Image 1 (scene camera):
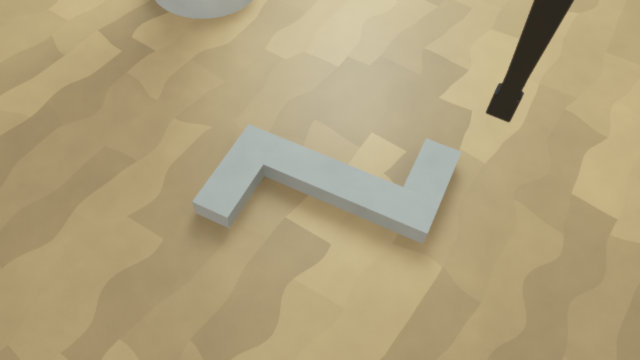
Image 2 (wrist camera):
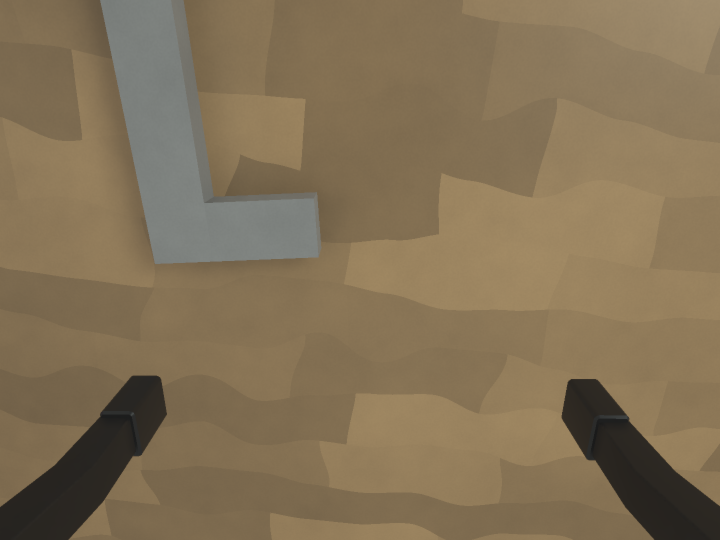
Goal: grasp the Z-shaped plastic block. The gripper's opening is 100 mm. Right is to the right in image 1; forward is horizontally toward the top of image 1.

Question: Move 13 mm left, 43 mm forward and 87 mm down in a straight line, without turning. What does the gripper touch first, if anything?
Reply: The Z-shaped plastic block
